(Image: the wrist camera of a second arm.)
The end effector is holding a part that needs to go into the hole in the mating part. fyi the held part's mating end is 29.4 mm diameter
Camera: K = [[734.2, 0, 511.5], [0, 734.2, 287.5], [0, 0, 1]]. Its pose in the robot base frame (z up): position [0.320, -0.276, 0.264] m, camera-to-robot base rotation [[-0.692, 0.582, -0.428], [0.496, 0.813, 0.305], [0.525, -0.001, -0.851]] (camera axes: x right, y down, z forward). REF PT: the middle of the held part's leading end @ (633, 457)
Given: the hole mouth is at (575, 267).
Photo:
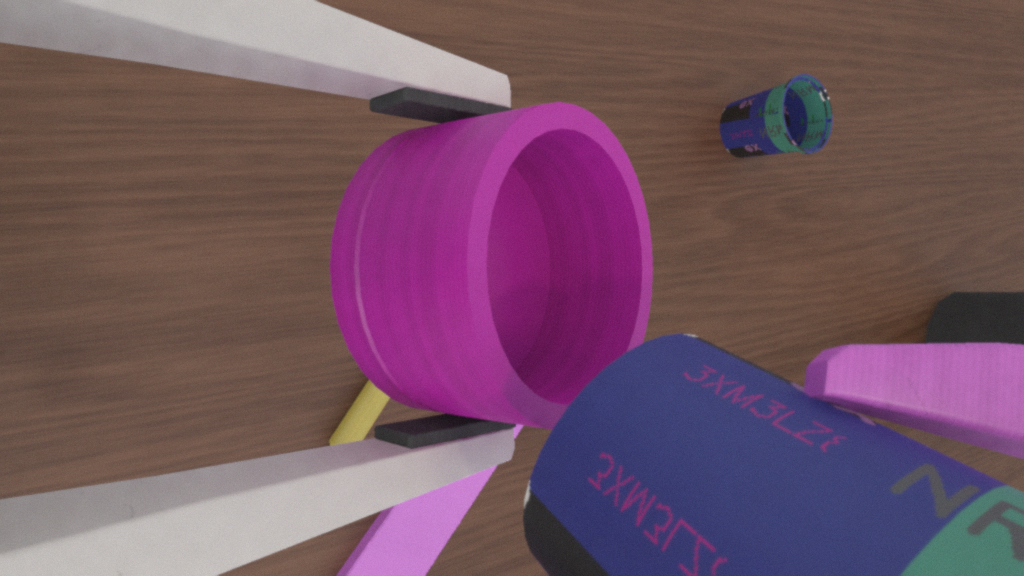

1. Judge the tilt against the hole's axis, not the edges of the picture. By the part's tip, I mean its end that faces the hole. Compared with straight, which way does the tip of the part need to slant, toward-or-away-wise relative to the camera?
Toward the camera
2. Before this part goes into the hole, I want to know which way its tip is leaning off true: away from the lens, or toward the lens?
Away from the lens
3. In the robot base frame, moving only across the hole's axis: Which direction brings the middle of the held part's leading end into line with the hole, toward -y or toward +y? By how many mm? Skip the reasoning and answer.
12.1 mm -y
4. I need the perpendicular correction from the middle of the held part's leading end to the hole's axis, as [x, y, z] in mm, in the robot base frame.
[-18.8, -12.1, -2.8]
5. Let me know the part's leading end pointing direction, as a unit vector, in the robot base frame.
[-0.13, -0.39, -0.91]
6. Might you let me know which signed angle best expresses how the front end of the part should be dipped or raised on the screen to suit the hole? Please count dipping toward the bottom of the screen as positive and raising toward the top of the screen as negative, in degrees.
+24°
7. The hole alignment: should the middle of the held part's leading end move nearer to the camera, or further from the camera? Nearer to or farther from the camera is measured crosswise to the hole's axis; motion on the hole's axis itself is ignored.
further
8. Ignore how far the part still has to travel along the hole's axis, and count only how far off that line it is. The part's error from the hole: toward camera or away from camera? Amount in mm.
Toward camera, 6.4 mm.
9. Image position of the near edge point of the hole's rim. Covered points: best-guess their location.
(487, 246)
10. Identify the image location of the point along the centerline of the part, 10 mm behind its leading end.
(705, 514)
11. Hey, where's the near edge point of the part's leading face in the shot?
(538, 456)
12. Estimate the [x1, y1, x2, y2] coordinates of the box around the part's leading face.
[523, 334, 726, 572]
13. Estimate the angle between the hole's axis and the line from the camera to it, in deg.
56
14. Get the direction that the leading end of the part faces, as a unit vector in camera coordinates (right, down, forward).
[-0.58, -0.39, 0.71]
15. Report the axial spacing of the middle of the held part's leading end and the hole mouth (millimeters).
13.4
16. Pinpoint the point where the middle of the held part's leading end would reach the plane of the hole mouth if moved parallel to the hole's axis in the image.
(534, 441)
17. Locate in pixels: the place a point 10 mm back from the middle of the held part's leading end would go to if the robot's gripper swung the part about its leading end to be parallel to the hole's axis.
(723, 472)
